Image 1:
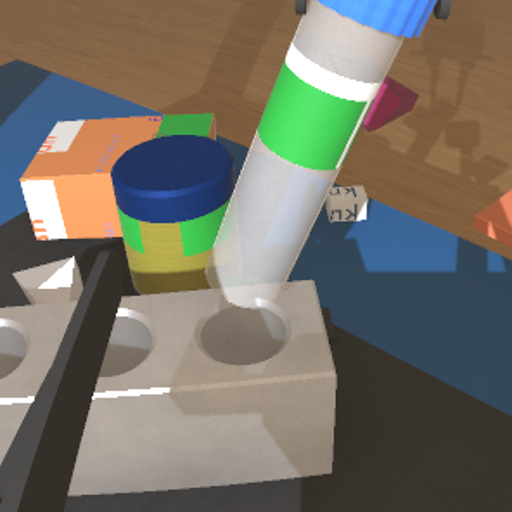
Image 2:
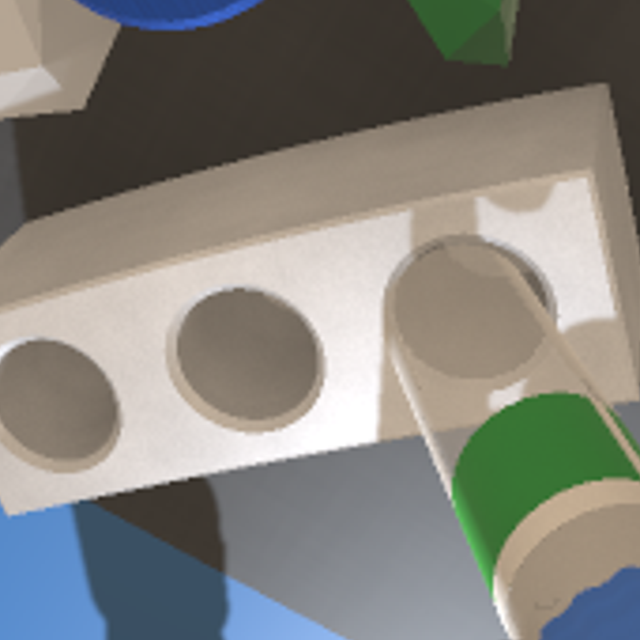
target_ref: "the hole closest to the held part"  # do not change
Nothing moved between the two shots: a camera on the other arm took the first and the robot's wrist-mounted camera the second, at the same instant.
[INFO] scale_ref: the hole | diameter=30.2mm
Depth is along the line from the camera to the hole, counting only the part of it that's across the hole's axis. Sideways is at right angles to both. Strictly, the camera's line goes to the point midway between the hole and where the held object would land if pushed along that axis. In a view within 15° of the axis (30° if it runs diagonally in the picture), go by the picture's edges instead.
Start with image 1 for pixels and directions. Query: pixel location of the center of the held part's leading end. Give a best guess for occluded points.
(242, 281)
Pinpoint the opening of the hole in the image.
(242, 329)
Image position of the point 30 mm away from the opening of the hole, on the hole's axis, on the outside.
(236, 261)
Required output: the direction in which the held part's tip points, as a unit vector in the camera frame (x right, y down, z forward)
[-0.37, 0.72, 0.59]
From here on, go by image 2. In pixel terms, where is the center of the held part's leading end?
(455, 313)
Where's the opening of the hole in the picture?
(469, 315)
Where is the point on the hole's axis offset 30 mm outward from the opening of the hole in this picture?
(445, 392)
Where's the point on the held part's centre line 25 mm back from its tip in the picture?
(489, 375)
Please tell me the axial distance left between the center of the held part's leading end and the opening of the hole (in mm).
15.2
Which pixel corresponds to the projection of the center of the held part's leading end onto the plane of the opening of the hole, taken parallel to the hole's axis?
(466, 278)
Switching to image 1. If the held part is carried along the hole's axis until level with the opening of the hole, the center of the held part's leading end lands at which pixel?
(245, 314)
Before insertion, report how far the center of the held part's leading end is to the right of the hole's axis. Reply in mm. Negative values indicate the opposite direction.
1.4
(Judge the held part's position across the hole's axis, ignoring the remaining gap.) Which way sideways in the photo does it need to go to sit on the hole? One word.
left
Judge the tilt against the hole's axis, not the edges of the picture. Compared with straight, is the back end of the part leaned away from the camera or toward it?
Toward the camera
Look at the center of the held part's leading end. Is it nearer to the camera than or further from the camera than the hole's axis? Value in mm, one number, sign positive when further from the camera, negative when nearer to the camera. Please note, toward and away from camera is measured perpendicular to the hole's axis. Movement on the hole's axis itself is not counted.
7.8
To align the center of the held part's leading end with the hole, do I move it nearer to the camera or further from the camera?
Nearer
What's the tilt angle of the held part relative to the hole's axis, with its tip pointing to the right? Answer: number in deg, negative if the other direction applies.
-21
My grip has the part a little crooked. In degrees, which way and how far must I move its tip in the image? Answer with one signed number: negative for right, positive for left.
-21°
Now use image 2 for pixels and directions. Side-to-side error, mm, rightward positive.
-2.6 mm
